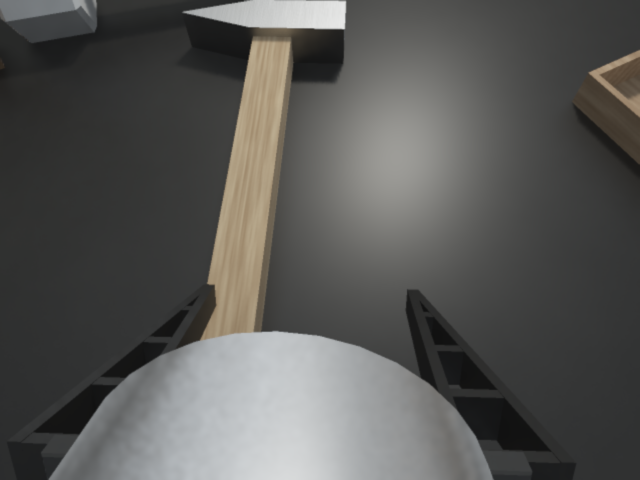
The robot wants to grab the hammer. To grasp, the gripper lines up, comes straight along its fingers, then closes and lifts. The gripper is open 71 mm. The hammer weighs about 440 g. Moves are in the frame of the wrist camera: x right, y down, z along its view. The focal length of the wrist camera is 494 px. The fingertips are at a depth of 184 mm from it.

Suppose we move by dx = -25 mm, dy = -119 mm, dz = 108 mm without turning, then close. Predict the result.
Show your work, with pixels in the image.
Open fingertips: (211, 74) and (331, 75)
Their height above the table: 9 mm
Way in: clear.
The fingers overlap it by 21 mm from their tips.
Width at the pads: 22 mm
Once gripped, the pads press on it head-on.
Weight: about 440 g
Center of mass: (277, 50)
The pads can hold that.
Answer: It's held firmly, and lifts cleanly.

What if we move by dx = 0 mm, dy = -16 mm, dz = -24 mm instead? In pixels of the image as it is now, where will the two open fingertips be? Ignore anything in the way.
(200, 254) and (419, 259)
